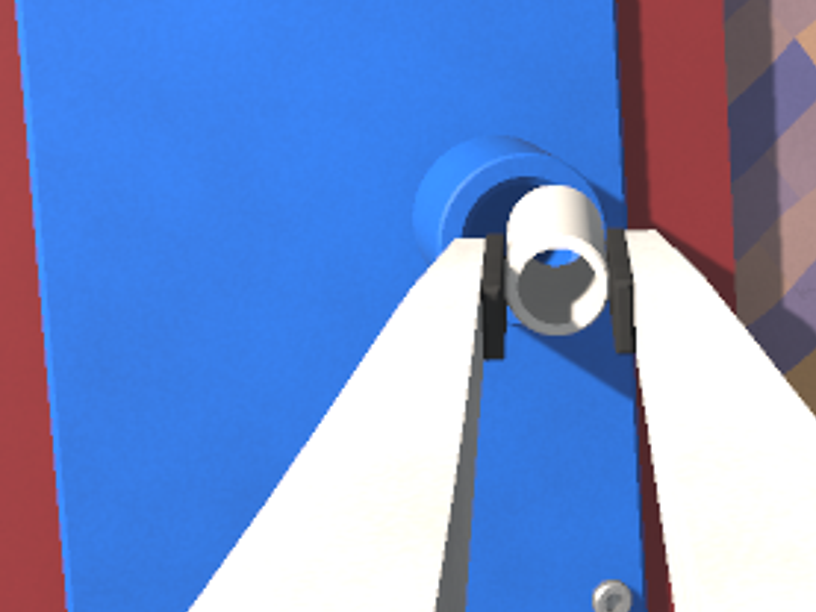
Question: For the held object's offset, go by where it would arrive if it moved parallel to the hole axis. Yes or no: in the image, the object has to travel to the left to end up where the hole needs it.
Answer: Yes

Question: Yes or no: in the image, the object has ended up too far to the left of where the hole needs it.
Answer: No

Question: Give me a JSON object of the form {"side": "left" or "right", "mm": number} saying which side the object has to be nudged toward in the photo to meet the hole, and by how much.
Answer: {"side": "left", "mm": 1}

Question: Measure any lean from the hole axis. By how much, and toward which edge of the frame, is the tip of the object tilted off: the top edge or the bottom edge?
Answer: 5° toward the top edge

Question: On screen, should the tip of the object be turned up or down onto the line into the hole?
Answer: down

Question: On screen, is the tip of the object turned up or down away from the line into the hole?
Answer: up

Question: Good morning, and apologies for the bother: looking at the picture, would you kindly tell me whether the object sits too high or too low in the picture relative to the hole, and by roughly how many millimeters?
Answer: Too high, by 3 mm

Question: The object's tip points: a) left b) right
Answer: b

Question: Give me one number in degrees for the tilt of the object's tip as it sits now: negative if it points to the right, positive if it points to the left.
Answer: -14°

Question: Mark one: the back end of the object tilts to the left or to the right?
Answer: left
